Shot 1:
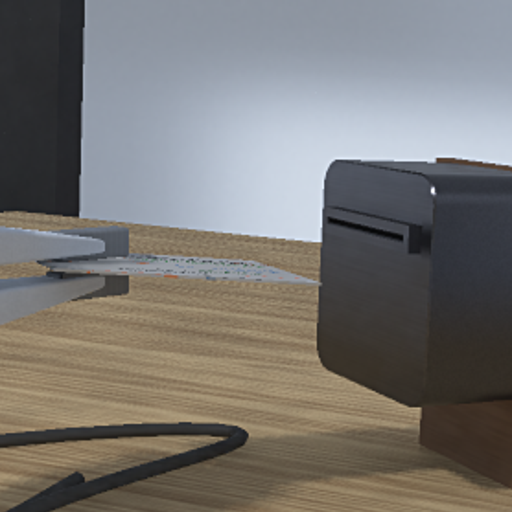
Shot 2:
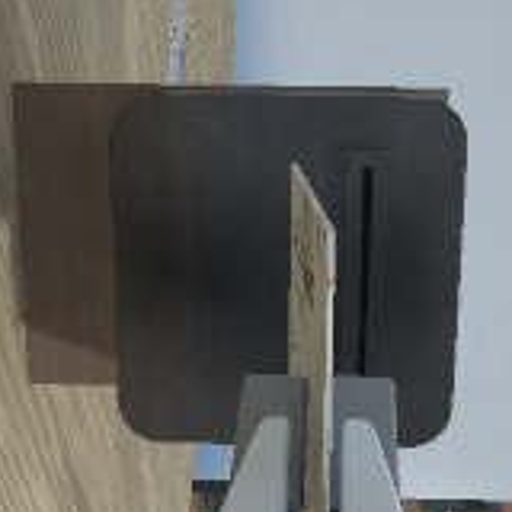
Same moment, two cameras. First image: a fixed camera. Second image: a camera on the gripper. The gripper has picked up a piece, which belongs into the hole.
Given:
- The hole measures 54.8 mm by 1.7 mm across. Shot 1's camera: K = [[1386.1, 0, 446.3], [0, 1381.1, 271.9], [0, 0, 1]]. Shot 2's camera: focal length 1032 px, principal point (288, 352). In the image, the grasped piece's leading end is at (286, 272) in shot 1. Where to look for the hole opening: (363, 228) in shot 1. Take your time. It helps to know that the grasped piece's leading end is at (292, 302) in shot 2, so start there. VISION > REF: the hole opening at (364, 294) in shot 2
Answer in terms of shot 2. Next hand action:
Tilt the piece's rear end 4° left, pivoting on its leading end. Move the piece 15.2 mm right and 3.8 mm down in the image. Then push it straight in.

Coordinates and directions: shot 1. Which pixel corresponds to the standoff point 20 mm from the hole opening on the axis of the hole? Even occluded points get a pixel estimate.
(310, 229)

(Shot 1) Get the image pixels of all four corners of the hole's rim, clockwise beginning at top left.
(328, 218), (401, 235), (401, 240), (328, 222)

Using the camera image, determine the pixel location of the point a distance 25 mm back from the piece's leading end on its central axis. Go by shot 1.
(216, 268)

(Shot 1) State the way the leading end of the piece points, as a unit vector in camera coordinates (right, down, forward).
[0.85, 0.05, 0.53]

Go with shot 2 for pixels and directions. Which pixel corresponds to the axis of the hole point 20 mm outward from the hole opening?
(368, 314)

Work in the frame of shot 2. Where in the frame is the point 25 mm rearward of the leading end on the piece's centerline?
(299, 334)

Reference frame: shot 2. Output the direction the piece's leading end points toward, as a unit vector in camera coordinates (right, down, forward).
[-0.04, -0.26, 0.96]

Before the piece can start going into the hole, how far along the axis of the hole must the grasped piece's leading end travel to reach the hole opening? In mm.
26.5 mm

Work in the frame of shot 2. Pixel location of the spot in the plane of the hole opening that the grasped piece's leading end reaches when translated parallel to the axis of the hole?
(295, 276)

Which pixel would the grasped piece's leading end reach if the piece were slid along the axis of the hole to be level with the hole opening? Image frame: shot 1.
(356, 271)

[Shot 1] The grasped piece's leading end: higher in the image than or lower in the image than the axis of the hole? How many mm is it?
Lower, 14.6 mm

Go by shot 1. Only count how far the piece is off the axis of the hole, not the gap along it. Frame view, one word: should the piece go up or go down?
up
